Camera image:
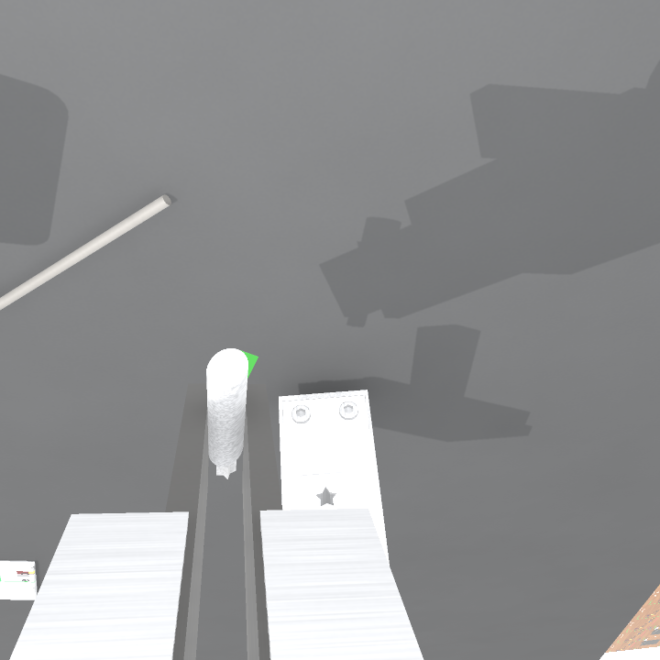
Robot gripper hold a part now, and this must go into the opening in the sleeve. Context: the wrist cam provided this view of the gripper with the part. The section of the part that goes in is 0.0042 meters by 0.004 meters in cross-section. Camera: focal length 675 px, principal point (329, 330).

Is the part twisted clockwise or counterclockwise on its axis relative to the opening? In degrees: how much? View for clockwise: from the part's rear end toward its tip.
clockwise, 23°
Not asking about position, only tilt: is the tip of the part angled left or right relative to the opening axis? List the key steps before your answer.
Tip at (225, 470)
30 mm back along its center line: (227, 396)
If it were straight, that would be at (200, 397)
The difference has a component of 26.5 px right
At about 5.73 px/mm, that's 26.5 / 5.73 = 4.6 mm
Its rear end leans asin(4.6 / 30) = 9° that way, so its tip points left
=> left
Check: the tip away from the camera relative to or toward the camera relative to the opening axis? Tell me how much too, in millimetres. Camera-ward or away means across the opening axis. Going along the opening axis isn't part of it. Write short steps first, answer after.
Tip at (225, 470), opening at (326, 497)
Gap along the axis ≈ 1.8 mm
Pushed straight in, it lands at (226, 474)
Its miss has a component of 46.4 px away from the camera
Scale that way ≈ 4.39 px/mm
Offset = 46.4 / 4.39 = 10.6 mm
=> away, 10.6 mm
